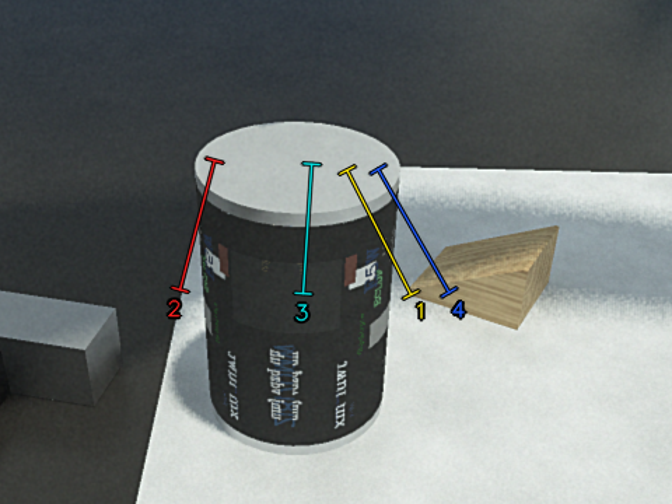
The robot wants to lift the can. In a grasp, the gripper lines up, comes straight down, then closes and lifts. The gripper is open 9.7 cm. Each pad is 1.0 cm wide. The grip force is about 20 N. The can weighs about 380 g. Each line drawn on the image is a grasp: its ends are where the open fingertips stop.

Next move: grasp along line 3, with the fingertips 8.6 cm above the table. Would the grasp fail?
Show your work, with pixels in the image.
Open fingertips: [311, 164] and [303, 293]
Way in: clear.
The fingers overlap it by 2.4 cm from their tips.
Width at the pads: 7.3 cm
Once gripped, the pads press on it head-on.
Weight: about 380 g
Center of mass: [297, 289], 0.4 cm horizontally from the middle of where it's gripped
The pads can hold that.
Answer: No
